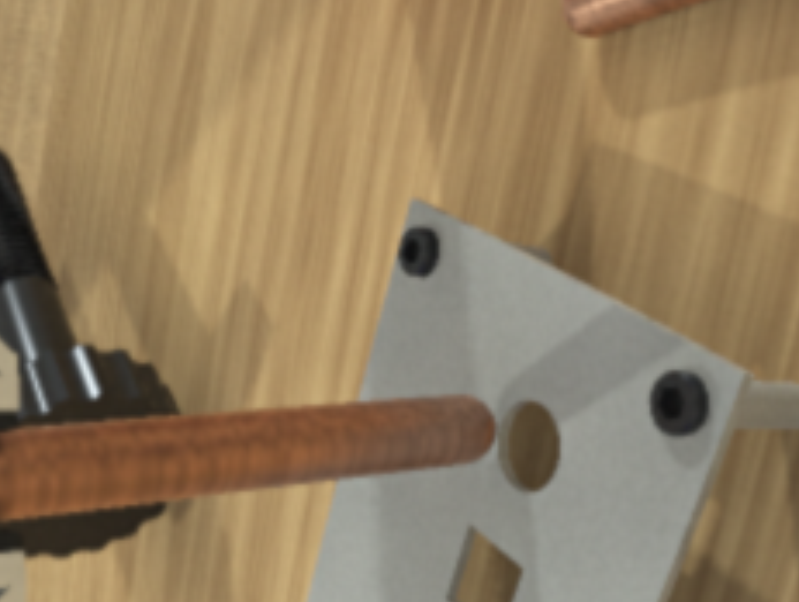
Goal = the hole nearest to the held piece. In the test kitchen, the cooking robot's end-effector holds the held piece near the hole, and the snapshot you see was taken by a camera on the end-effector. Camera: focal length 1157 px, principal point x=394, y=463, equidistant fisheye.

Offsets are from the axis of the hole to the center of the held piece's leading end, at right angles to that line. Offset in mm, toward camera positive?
-5 mm

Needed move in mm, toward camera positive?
5 mm

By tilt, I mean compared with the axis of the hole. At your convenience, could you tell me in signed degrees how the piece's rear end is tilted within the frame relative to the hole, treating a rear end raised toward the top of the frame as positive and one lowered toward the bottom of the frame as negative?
-4°

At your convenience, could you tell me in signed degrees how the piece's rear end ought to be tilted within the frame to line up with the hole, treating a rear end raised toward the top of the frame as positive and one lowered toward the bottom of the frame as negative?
+4°

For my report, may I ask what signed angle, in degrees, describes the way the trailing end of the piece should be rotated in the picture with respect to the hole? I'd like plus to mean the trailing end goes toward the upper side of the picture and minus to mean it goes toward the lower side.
+4°

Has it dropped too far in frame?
No

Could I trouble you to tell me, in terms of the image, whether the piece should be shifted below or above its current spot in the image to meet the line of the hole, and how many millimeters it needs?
Below, 2 mm

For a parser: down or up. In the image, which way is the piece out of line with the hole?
up
